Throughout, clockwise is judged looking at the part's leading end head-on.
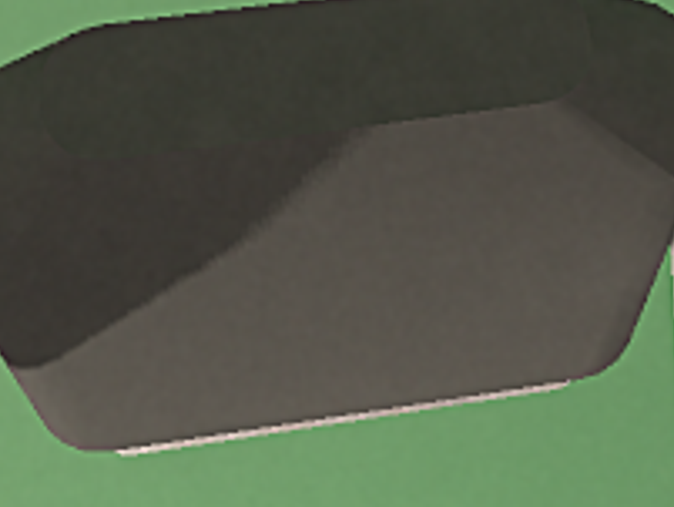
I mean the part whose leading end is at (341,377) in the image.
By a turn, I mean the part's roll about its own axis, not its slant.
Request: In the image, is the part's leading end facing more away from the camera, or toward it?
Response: away
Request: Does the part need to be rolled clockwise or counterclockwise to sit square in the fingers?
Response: counterclockwise
